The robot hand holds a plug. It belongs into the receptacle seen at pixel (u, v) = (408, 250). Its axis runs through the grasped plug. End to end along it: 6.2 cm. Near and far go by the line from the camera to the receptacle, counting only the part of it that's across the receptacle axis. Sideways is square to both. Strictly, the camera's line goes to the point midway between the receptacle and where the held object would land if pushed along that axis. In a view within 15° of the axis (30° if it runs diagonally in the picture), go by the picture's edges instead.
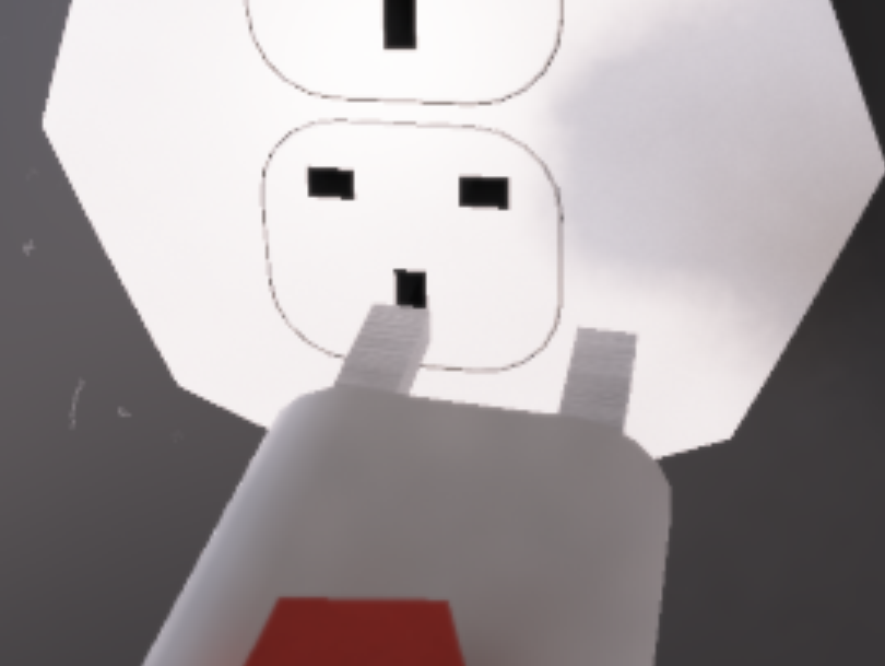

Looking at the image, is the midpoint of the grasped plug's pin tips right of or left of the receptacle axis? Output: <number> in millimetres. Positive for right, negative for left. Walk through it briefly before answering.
Tip at [501, 401], receptacle at [408, 250]
Gap along the axis ≈ 37.8 mm
Pushed straight in, it lands at [550, 256]
Its miss has a component of 131.7 px right
Scale that way ≈ 7.17 px/mm
Offset = 131.7 / 7.17 = 18.4 mm
Final answer: 18.4

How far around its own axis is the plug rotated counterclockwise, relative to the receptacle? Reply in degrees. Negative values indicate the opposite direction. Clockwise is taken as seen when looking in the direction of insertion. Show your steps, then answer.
Across its tip, its midline runs from [377, 384] to [629, 416]
Matched to the receptacle, that would run from [378, 389] to [629, 411]
So it's rolled about 3° clockwise
Final answer: -3

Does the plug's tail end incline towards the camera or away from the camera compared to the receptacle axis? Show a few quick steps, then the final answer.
If it were straight, the plug would be seen about 34° from end-on
It's seen about 39° from end-on
Its tail end leans 39 - 34 = 5° away from the camera, so its tip points towards the camera
Final answer: away

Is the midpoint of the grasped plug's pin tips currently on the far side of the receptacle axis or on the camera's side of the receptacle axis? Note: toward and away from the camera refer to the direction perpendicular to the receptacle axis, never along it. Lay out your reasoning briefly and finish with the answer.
Tip at [501, 401], receptacle at [408, 250]
Gap along the axis ≈ 37.8 mm
Pushed straight in, it lands at [550, 256]
Its miss has a component of 53.7 px towards the camera
Scale that way ≈ 6.35 px/mm
Offset = 53.7 / 6.35 = 8.5 mm
Final answer: camera's side

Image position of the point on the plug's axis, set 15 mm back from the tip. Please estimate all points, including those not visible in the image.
[475, 490]
